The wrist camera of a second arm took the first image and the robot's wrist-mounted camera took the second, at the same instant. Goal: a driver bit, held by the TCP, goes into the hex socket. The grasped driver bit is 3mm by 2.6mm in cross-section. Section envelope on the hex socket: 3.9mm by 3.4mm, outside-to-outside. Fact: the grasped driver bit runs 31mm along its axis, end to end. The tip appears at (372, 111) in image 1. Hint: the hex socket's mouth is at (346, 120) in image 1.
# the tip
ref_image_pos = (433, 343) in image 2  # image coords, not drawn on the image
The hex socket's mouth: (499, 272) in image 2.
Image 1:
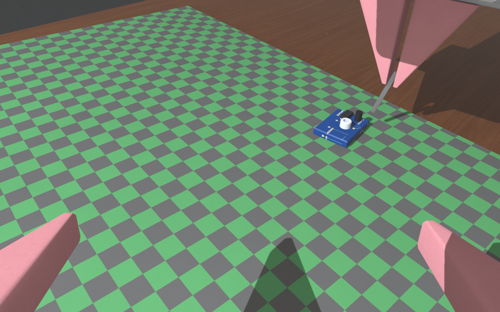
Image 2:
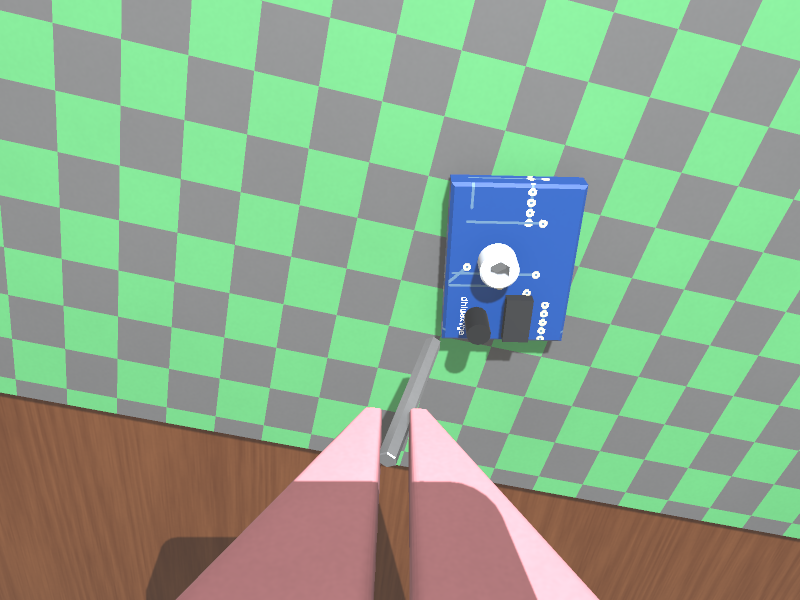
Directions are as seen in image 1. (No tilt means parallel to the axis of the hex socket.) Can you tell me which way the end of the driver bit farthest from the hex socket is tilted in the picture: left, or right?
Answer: Right

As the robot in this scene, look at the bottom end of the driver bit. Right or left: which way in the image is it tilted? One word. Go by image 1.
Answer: left

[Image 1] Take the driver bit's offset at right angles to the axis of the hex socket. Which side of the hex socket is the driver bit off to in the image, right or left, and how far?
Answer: Right, 15 mm

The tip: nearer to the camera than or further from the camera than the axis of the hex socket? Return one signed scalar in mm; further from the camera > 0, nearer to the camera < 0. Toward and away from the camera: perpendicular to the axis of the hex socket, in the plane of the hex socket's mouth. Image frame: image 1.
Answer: 7

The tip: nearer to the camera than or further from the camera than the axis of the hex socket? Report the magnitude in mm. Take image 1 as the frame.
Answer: 7 mm further

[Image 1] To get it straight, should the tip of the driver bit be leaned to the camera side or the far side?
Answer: Lean it 4° to the camera side.

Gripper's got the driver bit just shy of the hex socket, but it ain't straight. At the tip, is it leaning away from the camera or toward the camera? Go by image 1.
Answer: Away
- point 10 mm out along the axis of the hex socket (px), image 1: (349, 107)
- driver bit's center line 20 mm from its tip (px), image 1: (387, 86)
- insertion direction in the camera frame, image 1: [-0.03, 0.78, 0.62]
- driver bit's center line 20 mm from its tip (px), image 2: (405, 413)
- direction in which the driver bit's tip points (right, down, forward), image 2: [0.26, -0.50, 0.83]
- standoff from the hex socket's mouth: 6 mm
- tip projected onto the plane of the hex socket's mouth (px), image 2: (432, 325)
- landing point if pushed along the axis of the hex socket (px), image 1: (370, 119)
